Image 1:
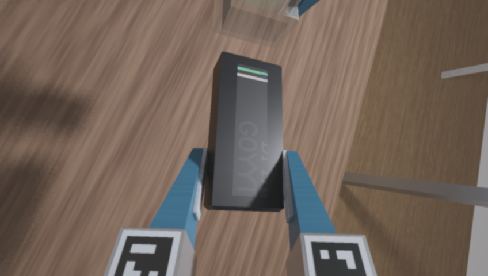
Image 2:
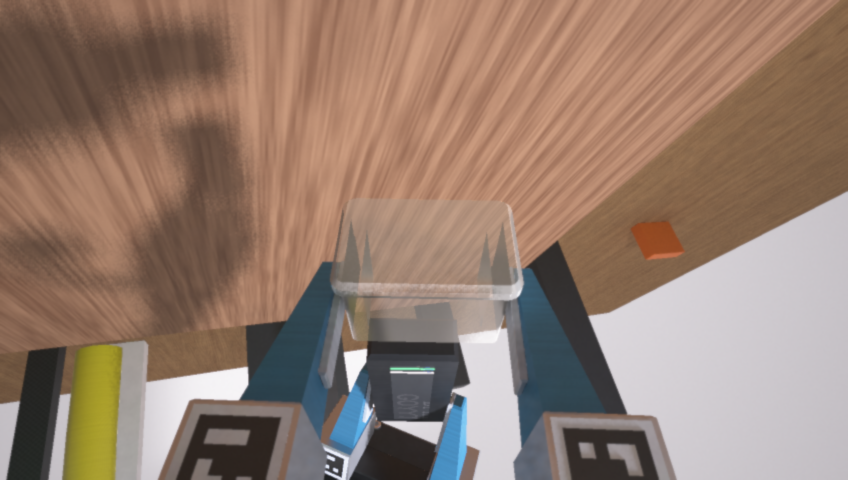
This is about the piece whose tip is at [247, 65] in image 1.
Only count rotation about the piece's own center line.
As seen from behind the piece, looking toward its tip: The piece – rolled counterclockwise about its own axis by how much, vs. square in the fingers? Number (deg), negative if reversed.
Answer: -21
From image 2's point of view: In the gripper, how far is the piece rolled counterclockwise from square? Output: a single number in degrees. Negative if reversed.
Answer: 21
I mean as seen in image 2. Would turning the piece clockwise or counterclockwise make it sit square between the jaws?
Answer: clockwise
